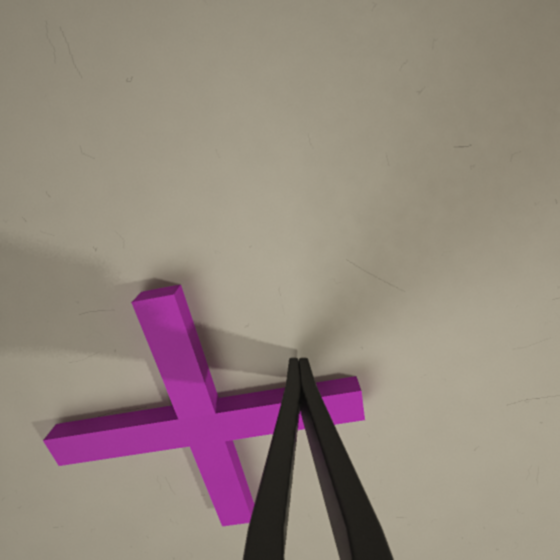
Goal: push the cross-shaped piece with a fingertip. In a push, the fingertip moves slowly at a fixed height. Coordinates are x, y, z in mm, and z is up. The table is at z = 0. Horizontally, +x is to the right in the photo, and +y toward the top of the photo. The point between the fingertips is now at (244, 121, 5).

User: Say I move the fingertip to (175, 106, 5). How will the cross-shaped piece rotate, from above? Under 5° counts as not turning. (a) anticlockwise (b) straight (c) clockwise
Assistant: a

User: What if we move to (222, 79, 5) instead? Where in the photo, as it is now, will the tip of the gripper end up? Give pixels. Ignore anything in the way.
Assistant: (252, 438)

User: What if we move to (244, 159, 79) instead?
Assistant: (320, 442)

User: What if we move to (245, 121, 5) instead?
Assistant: (300, 372)
